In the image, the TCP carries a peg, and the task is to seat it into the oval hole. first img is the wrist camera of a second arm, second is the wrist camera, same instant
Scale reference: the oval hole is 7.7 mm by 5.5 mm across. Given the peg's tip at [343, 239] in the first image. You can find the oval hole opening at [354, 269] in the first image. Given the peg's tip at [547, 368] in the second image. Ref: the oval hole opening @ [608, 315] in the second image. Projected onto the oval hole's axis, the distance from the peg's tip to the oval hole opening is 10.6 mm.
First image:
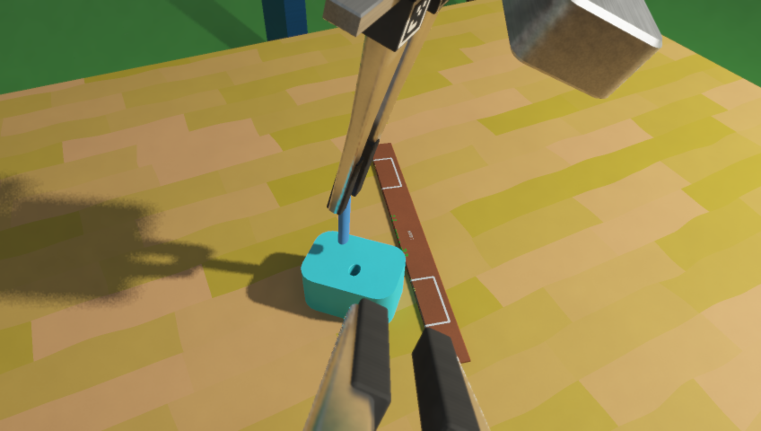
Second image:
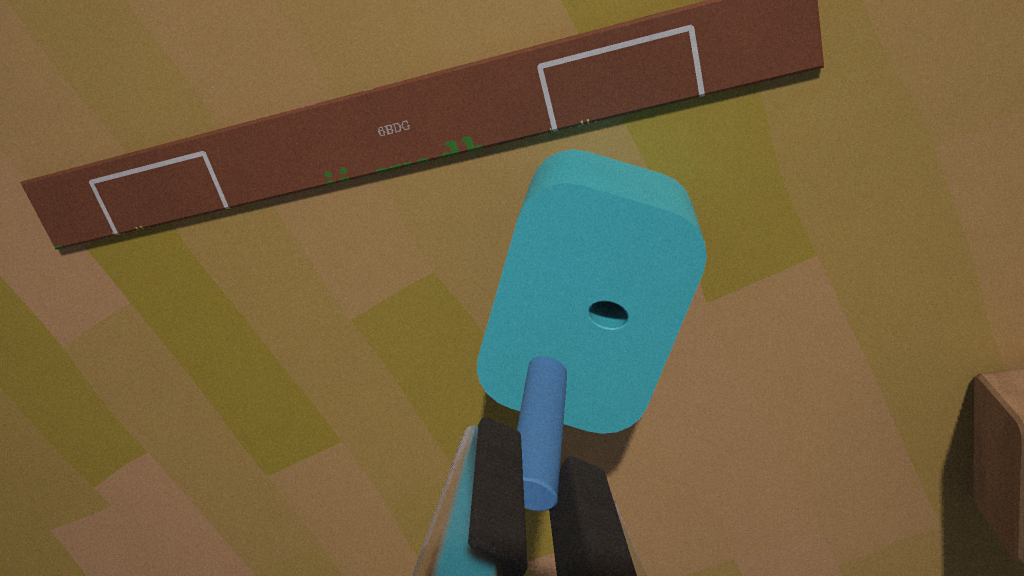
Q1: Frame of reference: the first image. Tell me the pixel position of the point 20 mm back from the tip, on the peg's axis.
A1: [344, 213]
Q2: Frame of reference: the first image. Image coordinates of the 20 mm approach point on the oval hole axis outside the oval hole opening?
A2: [354, 244]
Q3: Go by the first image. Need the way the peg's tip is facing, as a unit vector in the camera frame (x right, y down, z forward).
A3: [-0.08, 0.69, 0.72]
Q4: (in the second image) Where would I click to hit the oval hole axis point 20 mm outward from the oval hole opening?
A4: [607, 367]
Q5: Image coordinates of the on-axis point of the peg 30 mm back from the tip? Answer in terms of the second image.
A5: [535, 463]
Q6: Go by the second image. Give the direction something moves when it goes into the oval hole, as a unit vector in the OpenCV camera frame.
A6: [0.12, -0.41, 0.90]
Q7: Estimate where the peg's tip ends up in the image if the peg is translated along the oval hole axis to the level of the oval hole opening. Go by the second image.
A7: [552, 341]
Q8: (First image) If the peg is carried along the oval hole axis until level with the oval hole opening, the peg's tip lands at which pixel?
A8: [344, 253]
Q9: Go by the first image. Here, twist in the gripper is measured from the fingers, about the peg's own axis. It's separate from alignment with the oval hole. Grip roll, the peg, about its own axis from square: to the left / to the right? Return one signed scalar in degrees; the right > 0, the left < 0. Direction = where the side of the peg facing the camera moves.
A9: 6
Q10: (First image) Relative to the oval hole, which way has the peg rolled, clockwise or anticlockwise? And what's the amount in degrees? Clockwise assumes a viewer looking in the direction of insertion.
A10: Clockwise, 4°
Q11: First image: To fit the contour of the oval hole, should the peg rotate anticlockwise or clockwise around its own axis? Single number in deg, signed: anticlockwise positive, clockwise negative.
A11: 4
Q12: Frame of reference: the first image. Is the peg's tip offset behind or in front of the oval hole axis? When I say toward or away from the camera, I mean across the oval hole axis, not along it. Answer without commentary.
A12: Behind
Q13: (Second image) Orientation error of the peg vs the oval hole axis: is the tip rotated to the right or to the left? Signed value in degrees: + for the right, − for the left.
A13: -1
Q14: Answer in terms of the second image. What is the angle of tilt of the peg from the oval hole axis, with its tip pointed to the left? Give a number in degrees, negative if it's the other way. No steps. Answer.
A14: 1
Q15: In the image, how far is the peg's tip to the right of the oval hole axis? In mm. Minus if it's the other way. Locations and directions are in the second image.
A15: -10
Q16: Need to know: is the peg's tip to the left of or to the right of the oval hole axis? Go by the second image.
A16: Left
